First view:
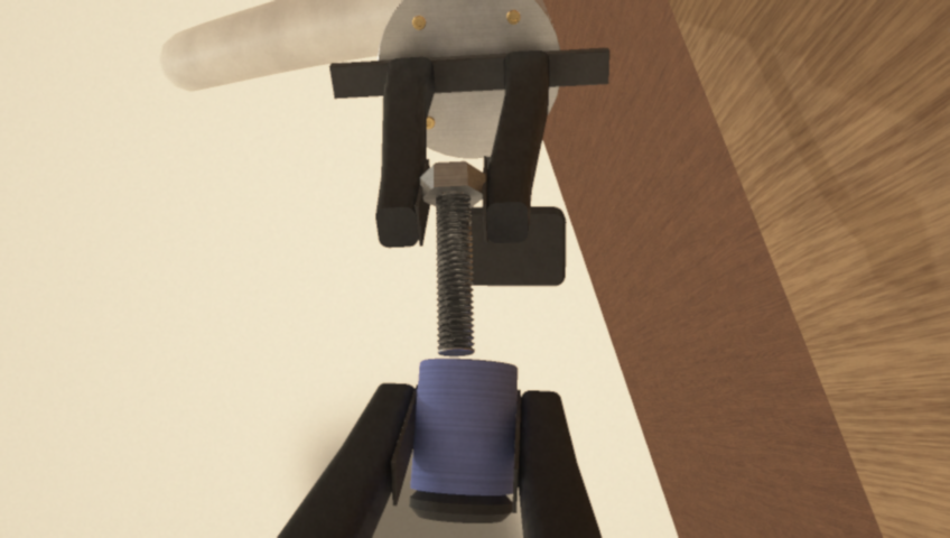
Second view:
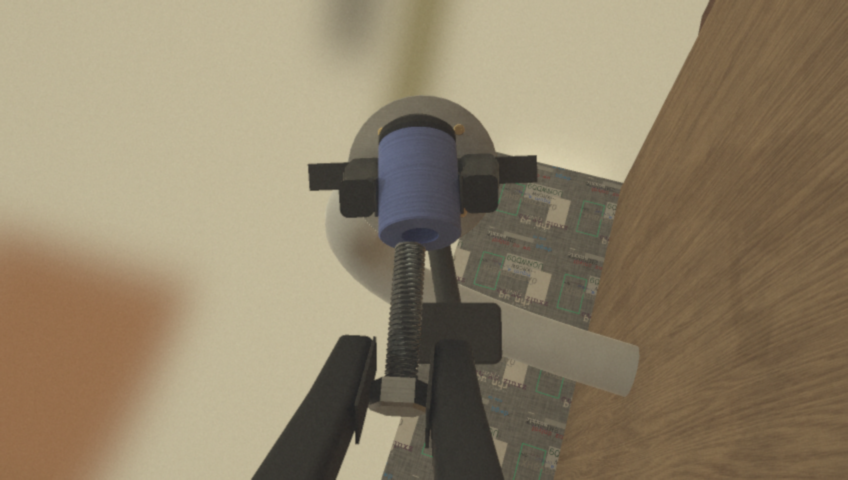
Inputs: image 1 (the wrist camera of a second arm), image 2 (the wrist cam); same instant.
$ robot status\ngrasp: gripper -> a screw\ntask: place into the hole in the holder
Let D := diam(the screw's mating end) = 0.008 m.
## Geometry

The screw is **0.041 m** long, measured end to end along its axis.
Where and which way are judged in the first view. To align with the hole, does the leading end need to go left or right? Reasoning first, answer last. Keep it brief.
Leading end at (456,353), hole at (468,363)
Gap along the axis ≈ 1.6 mm
Pushed straight in, it lands at (455,361)
Its miss has a component of 13.5 px left
Scale that way ≈ 4.85 px/mm
Offset = 13.5 / 4.85 = 2.8 mm
So: right
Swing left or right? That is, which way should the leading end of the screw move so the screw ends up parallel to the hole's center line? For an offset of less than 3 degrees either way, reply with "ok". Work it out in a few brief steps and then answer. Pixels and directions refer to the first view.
Leading end at (456,353)
30 mm back along its center line: (453,216)
If it were straight, that would be at (464,214)
The difference has a component of 10.8 px left
At about 4.62 px/mm, that's 10.8 / 4.62 = 2.3 mm
Its tail end leans asin(2.3 / 30) = 4° that way, so its leading end points right
So: left
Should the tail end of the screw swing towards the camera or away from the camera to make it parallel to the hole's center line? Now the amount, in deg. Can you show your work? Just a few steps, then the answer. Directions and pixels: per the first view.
Leading end at (456,353)
30 mm back along its center line: (453,216)
If it were straight, that would be at (464,214)
The difference has a component of 2.6 px away from the camera
At about 1.44 px/mm, that's 2.6 / 1.44 = 1.8 mm
Its tail end leans asin(1.8 / 30) = 3° that way, so its leading end points towards the camera
So: 3 degrees towards
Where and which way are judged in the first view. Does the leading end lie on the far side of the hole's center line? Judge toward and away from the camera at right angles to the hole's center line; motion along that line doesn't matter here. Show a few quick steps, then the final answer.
The first view: leading end at (456,353), hole at (468,363)
The second view: leading end at (410,247), hole at (420,235)
Let g be the gap along the axis, d the offset away from the first view's camera, and s the offset to the right in the first view
s ≈ -2.8 mm
In the first view it looks 1.9 mm out along the axis: 0.99 g - 0.1 d = 1.9
In the second view it looks 2.8 mm out along the axis: 0.91 g - 0.41 d - 0.04 s = 2.8
Solving: g = 1.6 mm, d = -3.0 mm
So: no
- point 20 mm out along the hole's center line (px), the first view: (474,270)
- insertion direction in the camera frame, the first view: [-0.05, 0.97, -0.24]
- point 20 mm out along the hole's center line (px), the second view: (422,313)
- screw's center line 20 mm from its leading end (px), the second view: (405,323)
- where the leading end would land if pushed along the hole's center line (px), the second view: (410,241)
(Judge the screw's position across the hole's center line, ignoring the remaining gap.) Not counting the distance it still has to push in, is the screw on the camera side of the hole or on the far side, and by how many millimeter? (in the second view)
On the far side, 3.3 mm.
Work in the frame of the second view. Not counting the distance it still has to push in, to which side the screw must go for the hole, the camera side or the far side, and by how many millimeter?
To the camera side, 3.3 mm.
